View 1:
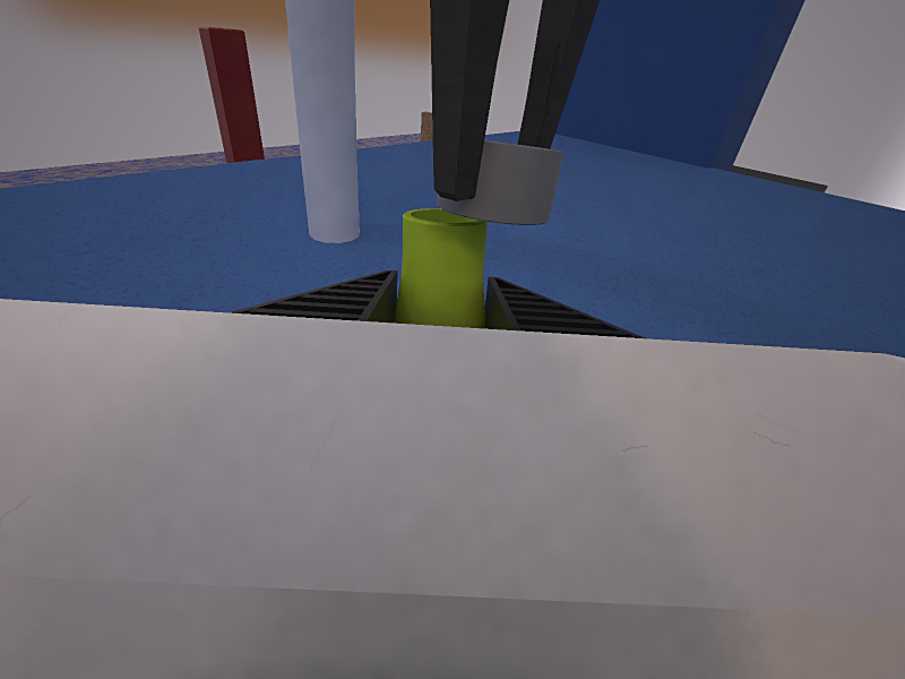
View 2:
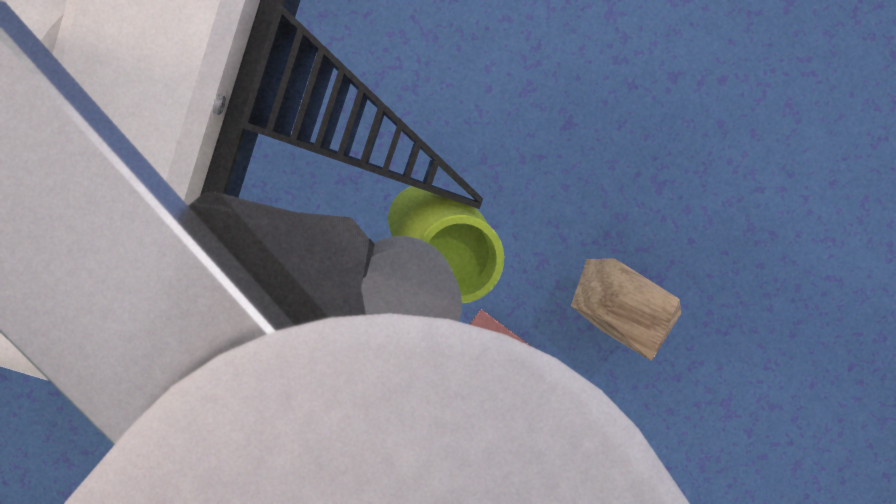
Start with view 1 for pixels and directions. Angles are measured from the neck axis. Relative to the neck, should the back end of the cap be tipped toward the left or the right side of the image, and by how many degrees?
Toward the left side, 4 degrees

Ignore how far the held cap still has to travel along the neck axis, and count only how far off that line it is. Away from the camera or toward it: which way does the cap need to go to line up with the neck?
away

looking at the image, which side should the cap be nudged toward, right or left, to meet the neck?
left
